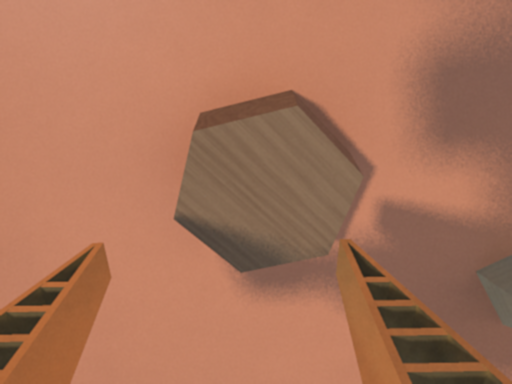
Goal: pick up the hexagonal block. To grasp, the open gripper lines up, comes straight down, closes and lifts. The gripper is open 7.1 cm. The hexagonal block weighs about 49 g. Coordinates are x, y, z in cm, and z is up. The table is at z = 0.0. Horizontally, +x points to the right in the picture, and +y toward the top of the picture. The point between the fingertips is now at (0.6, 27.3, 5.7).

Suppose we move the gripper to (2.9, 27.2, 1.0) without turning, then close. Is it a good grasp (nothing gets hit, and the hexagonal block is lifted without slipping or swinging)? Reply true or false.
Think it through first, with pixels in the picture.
Open fingertips: (198, 192) and (370, 189)
Their height above the table: 1.0 cm
Way in: a finger hits the hexagonal block at (196, 221).
Answer: false

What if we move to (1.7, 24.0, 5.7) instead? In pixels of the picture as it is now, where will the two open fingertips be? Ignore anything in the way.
(155, 335) and (360, 332)

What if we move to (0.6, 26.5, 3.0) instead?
(133, 234) and (322, 231)

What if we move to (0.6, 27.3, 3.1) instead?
(129, 216) and (324, 214)

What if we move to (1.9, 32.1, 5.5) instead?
(128, 106) and (403, 102)

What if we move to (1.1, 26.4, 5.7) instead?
(127, 281) and (350, 278)

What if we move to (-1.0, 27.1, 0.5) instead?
(108, 188) and (275, 186)

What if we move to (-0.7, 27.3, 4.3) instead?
(81, 236) and (291, 233)
